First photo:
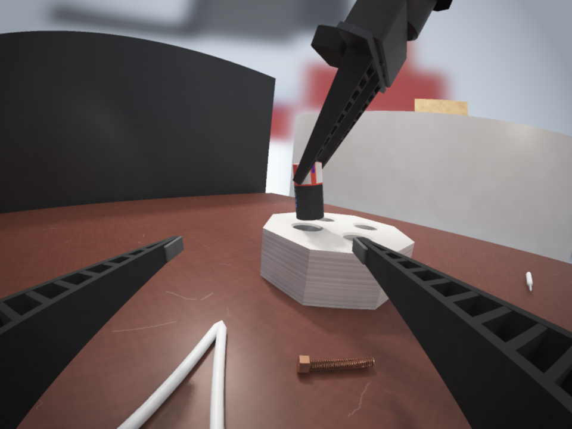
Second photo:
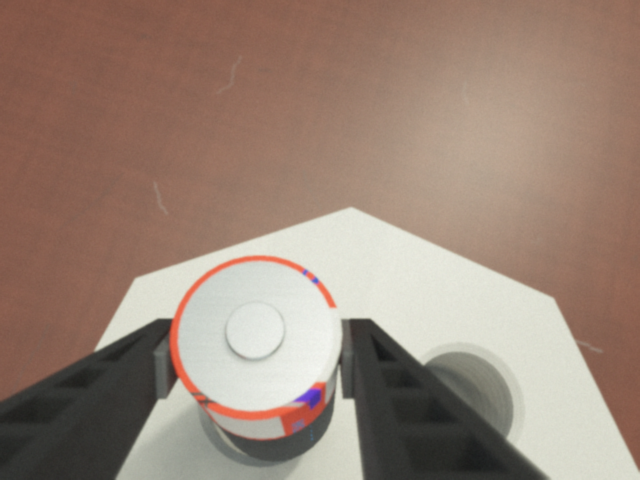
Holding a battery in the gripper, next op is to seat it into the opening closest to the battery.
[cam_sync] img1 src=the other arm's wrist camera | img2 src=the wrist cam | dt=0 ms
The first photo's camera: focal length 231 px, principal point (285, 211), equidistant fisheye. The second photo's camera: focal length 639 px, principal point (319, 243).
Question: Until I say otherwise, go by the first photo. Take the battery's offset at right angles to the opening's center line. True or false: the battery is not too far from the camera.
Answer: False
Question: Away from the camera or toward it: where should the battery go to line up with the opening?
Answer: Toward it
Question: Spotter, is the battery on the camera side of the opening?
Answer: No
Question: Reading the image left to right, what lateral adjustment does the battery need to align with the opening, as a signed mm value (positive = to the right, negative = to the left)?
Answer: -1.9 mm
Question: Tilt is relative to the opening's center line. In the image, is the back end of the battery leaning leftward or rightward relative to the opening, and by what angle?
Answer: Leftward, 9°
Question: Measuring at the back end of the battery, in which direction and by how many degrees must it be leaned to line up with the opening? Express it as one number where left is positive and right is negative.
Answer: -9°
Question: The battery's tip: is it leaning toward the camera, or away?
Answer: away
